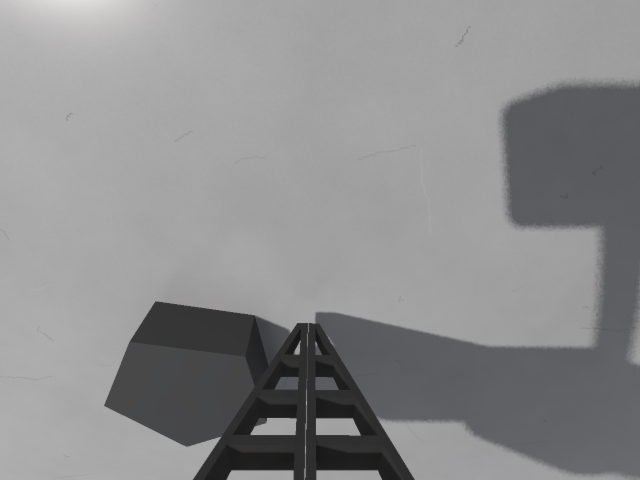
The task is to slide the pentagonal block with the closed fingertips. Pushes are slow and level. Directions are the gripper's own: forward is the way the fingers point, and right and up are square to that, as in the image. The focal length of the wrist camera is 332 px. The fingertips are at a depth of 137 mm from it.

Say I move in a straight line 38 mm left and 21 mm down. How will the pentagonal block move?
It slides along with almost no turn.

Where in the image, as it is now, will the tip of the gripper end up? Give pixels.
[222, 363]

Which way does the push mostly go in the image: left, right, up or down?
left

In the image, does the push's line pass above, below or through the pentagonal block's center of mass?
Through it
